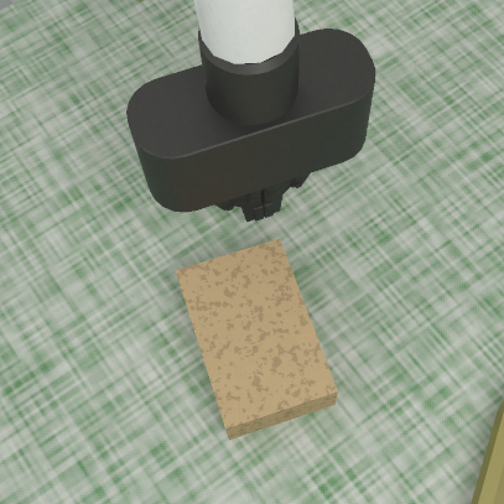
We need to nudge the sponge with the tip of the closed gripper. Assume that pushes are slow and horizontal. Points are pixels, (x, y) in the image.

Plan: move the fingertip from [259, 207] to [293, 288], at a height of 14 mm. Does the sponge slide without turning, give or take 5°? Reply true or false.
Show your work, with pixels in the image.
In the image, it goes mostly down.
The center of mass is at [254, 337].
The push's line passes right of the center of mass.
Pushing down, right of the center of mass, turns it clockwise.
Answer: false
